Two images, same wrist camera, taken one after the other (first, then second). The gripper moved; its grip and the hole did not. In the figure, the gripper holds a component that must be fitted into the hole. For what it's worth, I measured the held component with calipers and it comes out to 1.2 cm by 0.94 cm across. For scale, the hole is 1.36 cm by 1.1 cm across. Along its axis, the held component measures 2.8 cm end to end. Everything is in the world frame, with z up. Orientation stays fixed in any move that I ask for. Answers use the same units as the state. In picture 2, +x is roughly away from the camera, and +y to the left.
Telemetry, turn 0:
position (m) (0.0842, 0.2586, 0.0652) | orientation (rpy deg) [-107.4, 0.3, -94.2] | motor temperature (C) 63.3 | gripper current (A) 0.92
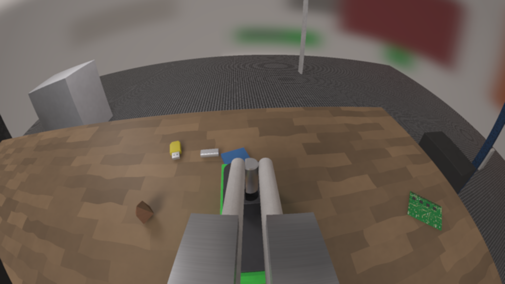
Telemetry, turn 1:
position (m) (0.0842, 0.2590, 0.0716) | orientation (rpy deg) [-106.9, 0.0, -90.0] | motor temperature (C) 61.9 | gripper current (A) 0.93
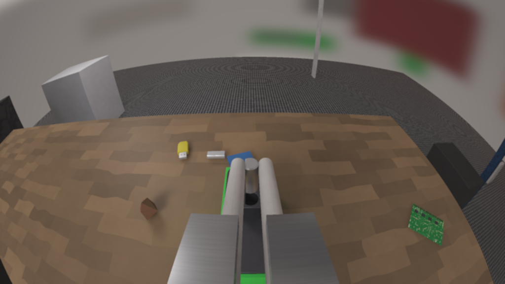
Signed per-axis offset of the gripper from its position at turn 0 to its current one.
(0.0000, 0.0004, 0.0064)
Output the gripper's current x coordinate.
0.0842
